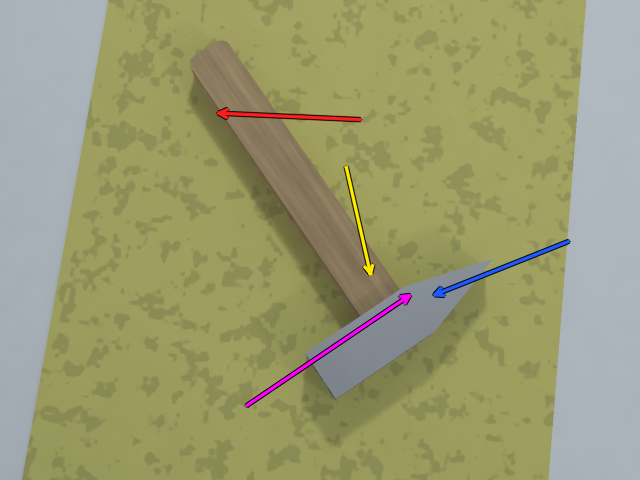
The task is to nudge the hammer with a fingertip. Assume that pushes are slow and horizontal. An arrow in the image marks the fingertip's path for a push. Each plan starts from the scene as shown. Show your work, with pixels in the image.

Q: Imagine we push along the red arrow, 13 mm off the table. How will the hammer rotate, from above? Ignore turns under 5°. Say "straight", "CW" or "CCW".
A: Center of mass: (379, 315)
Path: (360, 119) to (218, 113)
Looking along the push, its line passes 105 mm right of the center of mass.
Pushing on the right turns it counterclockwise.
Answer: CCW

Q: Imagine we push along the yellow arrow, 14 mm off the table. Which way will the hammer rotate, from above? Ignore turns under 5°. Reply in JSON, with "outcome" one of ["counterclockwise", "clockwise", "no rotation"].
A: Center of mass: (379, 315)
Path: (346, 166) to (370, 273)
The line of the push goes through the center of mass.
The fingertip meets that side 68° from head-on, so it slides along it, and the force ends up right of the center of mass.
That turns it counterclockwise.
Answer: {"outcome": "counterclockwise"}
